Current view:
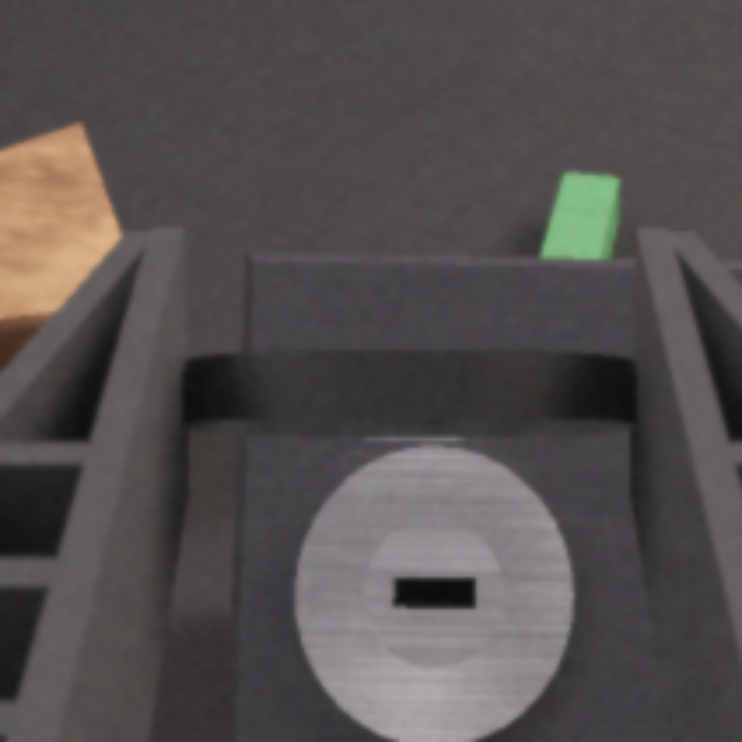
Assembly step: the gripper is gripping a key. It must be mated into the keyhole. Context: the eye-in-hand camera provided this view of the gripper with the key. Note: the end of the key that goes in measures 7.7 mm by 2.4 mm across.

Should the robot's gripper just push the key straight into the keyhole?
Not yet. Move the key 2 mm right and 13 mm down in the image. Then push it straight in.

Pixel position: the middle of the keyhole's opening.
(434, 592)

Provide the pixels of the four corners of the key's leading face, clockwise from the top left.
(393, 406), (425, 406), (425, 441), (393, 441)

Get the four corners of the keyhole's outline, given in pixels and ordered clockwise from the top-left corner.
(393, 576), (475, 578), (475, 609), (392, 607)

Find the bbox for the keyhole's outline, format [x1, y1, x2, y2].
[392, 576, 475, 609]

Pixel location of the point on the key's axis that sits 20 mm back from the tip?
(409, 410)

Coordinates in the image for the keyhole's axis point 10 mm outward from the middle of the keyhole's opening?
(435, 596)

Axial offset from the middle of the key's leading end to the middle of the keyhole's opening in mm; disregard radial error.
Hard to tell from nearly end-on: probably 43 to 66 mm. A side view would help.

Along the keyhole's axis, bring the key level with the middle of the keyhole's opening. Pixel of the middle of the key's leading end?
(409, 451)
